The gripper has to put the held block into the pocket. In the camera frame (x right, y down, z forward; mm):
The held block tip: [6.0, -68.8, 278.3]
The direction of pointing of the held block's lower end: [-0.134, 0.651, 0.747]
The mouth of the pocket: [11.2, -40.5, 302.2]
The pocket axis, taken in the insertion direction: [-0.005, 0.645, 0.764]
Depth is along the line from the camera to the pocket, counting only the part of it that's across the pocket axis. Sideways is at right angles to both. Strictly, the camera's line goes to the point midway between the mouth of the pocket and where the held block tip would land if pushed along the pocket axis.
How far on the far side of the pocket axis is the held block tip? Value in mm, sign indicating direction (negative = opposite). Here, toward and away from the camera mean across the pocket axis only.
5.9
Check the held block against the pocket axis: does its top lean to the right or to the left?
right
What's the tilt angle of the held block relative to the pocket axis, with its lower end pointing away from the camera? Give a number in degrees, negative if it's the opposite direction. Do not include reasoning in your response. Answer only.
-1
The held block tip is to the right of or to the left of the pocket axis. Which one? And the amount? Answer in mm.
5.6 mm left
